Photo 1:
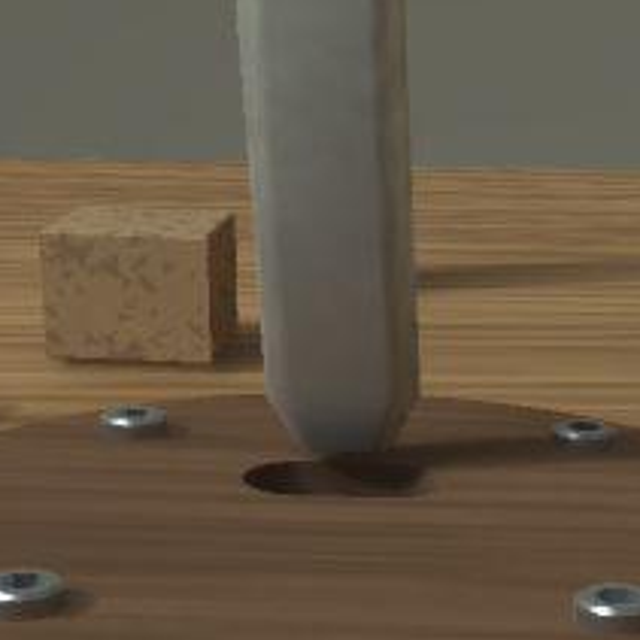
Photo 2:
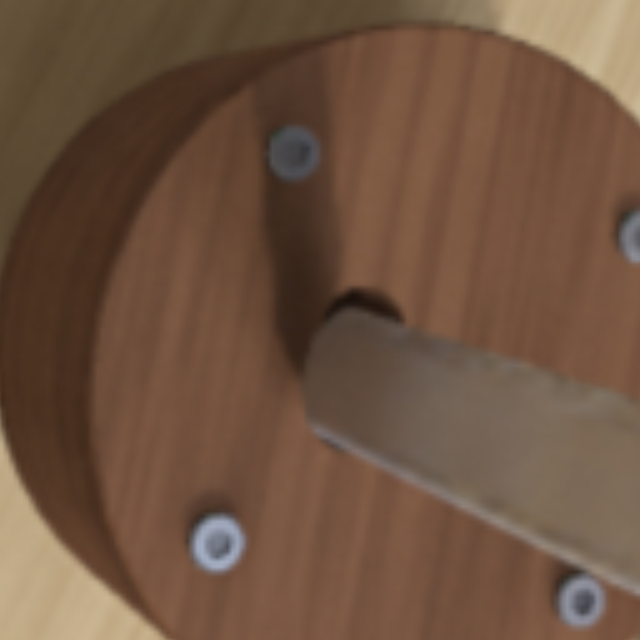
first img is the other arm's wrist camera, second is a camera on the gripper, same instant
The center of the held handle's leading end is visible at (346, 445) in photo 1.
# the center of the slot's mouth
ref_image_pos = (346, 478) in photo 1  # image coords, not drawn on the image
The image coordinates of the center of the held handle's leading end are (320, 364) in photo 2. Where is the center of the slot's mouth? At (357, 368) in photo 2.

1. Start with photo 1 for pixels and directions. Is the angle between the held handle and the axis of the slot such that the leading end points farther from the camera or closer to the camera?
farther
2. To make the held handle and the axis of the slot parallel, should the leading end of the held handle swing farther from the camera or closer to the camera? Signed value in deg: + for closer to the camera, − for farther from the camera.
2
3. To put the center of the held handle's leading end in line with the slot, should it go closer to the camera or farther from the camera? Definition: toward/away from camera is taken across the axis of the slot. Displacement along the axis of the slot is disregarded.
closer
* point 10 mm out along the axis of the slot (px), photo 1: (346, 342)
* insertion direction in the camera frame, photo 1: [-0.04, 0.93, 0.36]
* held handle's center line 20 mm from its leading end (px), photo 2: (424, 407)
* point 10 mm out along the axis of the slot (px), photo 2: (404, 381)
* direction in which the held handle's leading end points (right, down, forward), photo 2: [-0.35, 0.00, 0.94]
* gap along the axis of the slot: 1.3 mm
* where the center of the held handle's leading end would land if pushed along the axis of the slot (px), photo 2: (315, 363)
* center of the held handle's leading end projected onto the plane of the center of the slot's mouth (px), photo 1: (346, 462)
